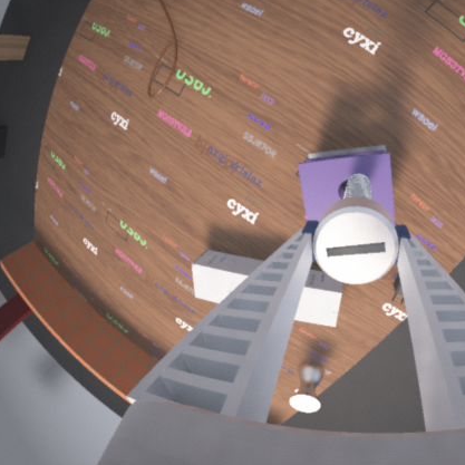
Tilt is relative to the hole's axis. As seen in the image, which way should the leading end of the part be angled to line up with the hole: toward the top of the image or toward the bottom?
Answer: bottom
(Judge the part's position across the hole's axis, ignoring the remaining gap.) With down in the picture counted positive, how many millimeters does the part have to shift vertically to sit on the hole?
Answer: 7.6 mm
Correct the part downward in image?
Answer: Yes
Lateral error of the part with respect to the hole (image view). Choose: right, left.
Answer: Right
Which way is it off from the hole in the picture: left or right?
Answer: Right
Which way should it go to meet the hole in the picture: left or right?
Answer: Left
